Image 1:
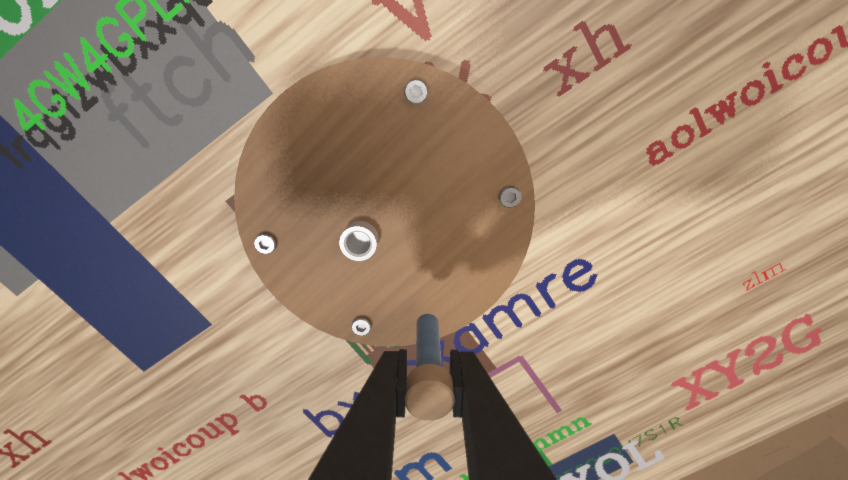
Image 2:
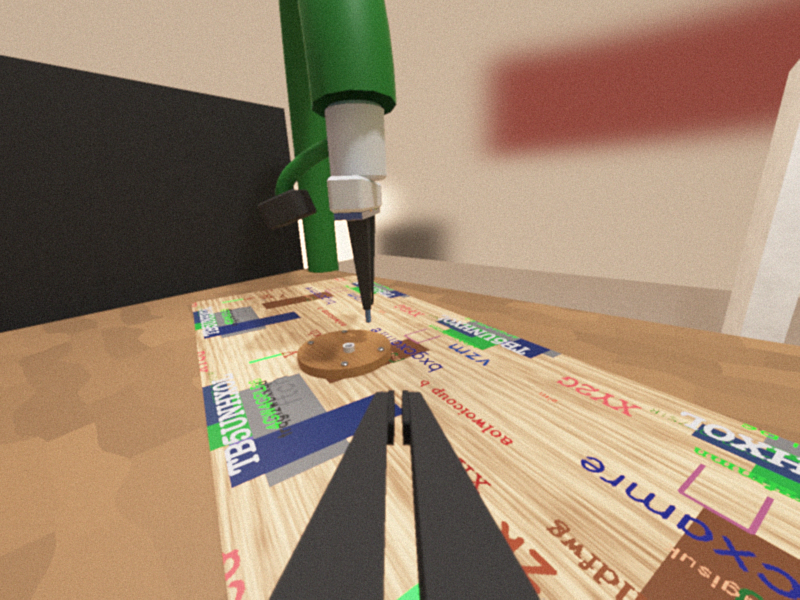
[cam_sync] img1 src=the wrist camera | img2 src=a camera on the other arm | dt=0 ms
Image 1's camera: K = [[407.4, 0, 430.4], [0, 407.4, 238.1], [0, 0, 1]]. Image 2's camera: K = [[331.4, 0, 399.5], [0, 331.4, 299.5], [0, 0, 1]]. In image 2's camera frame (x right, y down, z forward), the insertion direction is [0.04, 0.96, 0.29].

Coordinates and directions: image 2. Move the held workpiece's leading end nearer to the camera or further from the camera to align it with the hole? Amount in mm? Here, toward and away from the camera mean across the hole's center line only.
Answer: Nearer, 17 mm

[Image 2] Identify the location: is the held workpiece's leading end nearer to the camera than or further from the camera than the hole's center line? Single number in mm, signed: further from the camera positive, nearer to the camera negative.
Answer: 17
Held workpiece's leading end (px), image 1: (427,323)
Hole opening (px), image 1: (357,243)
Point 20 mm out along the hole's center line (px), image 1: (346,271)
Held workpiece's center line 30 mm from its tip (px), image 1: (429,399)
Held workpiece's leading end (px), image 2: (368,321)
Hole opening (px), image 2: (348,345)
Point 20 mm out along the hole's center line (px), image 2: (346,325)
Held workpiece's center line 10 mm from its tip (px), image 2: (367,312)
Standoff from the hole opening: 16 mm
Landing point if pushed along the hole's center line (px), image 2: (369,336)
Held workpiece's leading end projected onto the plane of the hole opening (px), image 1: (426,296)
